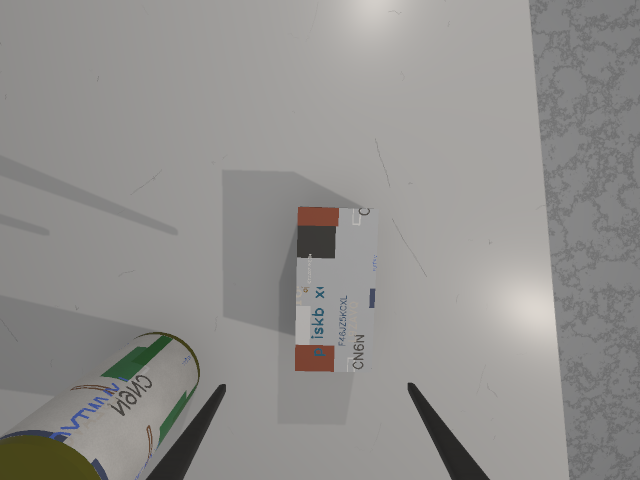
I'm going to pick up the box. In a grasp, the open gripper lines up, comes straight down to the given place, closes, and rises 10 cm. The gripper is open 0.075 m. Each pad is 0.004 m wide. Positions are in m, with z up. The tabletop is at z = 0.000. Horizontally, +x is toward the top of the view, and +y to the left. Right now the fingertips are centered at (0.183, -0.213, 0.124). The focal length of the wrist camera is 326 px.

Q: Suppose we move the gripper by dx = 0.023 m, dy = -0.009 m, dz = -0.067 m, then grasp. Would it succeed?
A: No.

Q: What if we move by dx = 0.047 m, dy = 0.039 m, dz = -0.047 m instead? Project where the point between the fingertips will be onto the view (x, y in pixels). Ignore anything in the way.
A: (244, 256)

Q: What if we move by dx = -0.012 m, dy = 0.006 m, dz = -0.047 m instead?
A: (305, 360)

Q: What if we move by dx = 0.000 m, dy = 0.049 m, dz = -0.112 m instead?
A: (252, 304)

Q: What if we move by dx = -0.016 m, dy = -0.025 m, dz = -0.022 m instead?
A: (369, 392)

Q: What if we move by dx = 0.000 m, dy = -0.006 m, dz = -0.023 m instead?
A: (329, 360)

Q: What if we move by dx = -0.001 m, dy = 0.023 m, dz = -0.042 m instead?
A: (274, 346)

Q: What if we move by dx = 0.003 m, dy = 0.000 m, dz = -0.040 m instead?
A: (316, 340)

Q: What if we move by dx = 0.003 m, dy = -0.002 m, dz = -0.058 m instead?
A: (319, 326)
